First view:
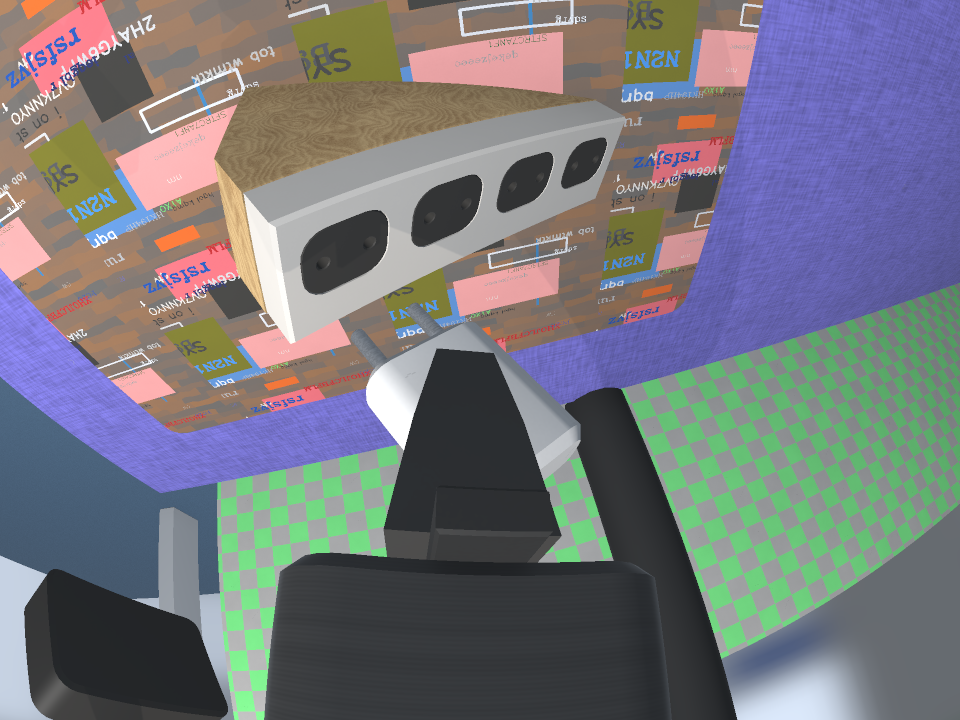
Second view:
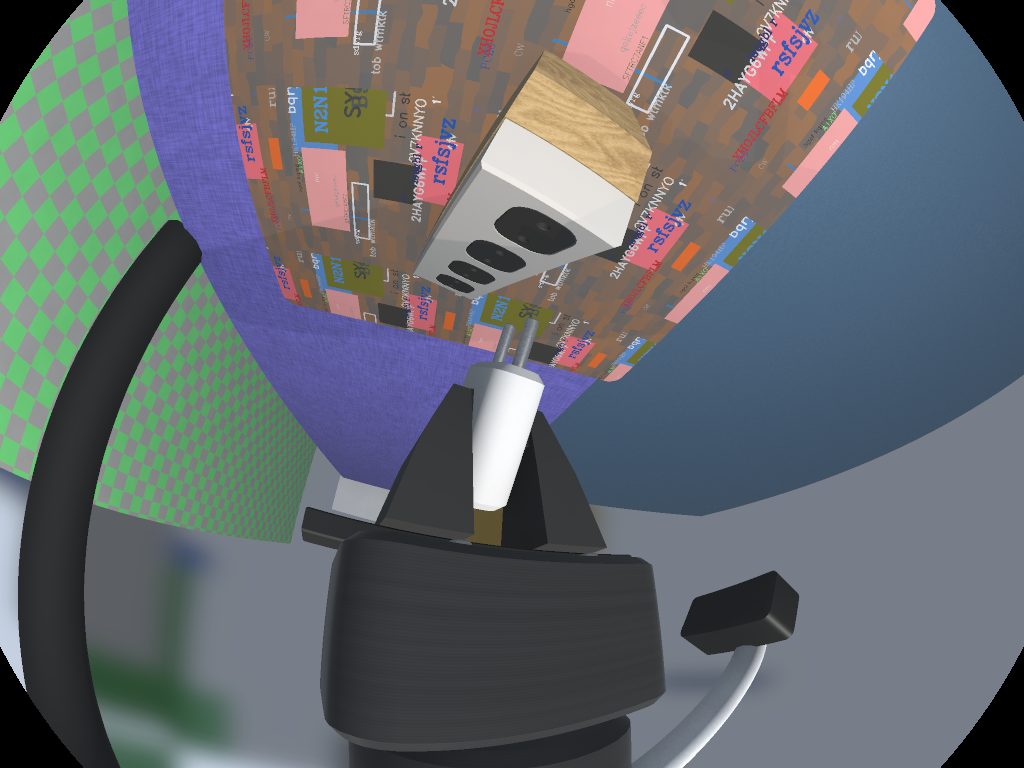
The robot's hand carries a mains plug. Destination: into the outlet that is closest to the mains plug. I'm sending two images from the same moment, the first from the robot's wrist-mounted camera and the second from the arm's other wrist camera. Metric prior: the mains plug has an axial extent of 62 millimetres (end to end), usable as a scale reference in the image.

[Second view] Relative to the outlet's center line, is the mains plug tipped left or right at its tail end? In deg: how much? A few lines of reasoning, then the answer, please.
Tip at [521, 322]
50 mm back along its center line: [476, 460]
If it were straight, that would be at [468, 456]
The difference has a component of 8.8 px right
At about 2.91 px/mm, that's 8.8 / 2.91 = 3.0 mm
Its tail end leans asin(3.0 / 50) = 3° that way, so its tip points left
=> Right, 3 degrees

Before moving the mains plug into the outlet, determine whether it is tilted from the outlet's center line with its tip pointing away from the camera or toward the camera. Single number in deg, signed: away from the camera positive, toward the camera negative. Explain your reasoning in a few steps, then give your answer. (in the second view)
If it were straight, the mains plug would be seen about 79° from end-on
It's seen about 77° from end-on
Its tail end leans 79 - 77 = 2° toward the camera, so its tip points away from the camera
=> 2

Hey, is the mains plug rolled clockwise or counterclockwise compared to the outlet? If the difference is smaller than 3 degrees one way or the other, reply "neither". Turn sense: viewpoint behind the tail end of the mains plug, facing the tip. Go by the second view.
neither

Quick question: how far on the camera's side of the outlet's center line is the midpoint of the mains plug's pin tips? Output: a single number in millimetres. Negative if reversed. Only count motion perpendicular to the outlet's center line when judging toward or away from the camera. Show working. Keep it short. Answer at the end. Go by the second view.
The second view: tip at [521, 322], outlet at [532, 233]
The first view: tip at [384, 320], outlet at [346, 252]
Let g be the gap along the axis, d the offset away from the second view's camera, and s the offset to the right in the second view
s ≈ 8.3 mm
In the second view it looks 29.9 mm out along the axis: 0.9 g + 0.43 d - 0.01 s = 29.9
In the first view it looks 5.9 mm across the axis (down is positive): -0.98 d - 0.22 s = 5.9
Solving: g = 37.1 mm, d = -7.9 mm
=> 7.9

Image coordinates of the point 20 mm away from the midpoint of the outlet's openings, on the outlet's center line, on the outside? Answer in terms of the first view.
[379, 285]

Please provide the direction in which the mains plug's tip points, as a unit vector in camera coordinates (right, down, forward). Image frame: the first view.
[-0.64, -0.64, 0.41]

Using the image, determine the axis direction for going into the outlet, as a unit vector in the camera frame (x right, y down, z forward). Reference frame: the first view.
[-0.68, -0.65, 0.35]

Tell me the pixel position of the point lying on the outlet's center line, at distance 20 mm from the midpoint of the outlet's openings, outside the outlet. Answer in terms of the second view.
[514, 277]

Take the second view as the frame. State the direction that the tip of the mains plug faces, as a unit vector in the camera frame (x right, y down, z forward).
[0.30, -0.95, 0.06]

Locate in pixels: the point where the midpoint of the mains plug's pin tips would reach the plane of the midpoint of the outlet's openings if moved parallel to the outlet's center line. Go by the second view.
[556, 233]

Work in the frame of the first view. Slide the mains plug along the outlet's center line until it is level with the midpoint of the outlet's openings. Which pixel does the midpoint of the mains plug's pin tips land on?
[320, 252]

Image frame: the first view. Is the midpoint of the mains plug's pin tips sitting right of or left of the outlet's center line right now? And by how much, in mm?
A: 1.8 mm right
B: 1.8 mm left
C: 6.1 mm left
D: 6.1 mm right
C
